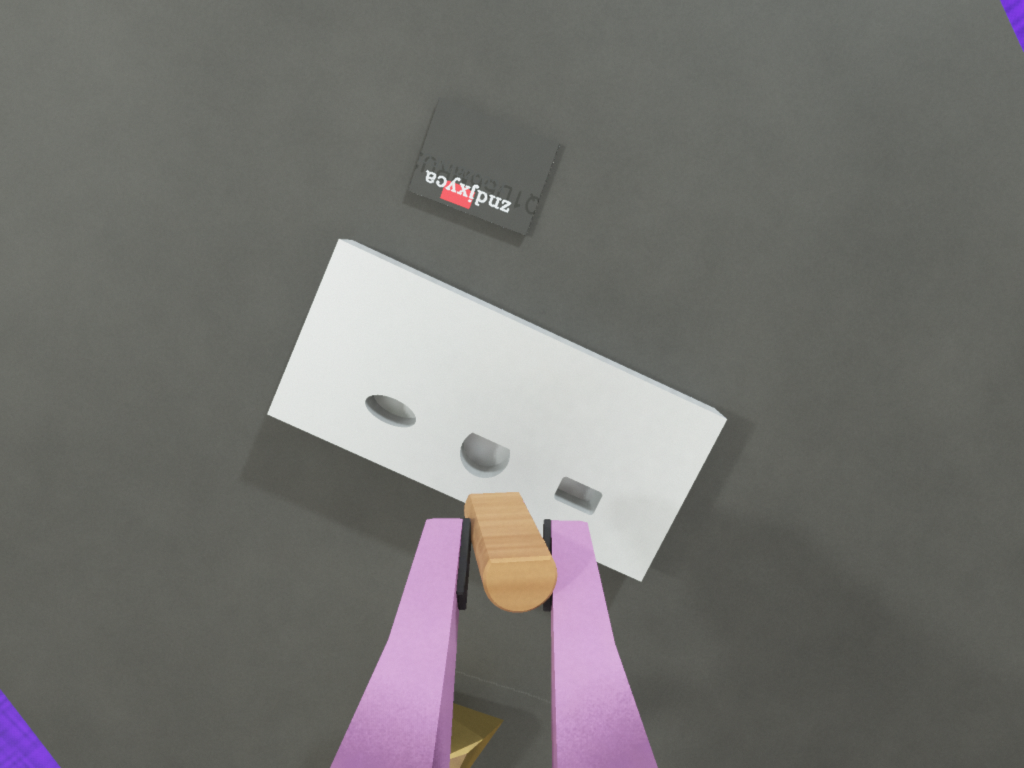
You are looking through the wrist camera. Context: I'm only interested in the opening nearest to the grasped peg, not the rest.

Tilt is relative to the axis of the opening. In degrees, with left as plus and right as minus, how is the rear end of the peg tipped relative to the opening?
-10°

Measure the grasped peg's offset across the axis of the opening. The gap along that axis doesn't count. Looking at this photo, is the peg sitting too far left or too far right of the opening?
It's sitting too far right.

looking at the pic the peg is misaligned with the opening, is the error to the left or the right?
to the right

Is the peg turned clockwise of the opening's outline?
No.

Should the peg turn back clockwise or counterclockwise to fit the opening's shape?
clockwise

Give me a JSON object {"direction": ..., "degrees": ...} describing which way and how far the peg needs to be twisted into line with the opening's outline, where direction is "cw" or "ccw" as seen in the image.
{"direction": "cw", "degrees": 24}
